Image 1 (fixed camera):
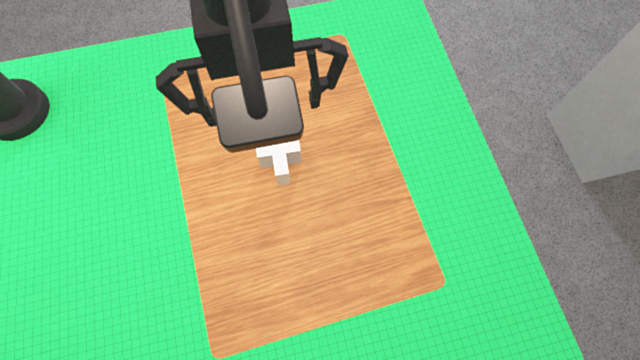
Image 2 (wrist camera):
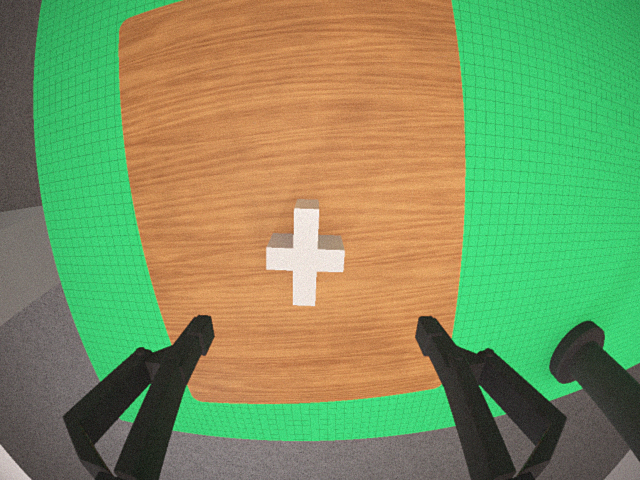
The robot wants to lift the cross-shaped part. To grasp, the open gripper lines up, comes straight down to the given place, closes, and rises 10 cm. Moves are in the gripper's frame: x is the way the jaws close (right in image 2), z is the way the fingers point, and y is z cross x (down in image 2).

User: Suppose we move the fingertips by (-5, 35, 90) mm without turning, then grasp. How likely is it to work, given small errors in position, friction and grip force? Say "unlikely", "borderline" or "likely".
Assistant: borderline
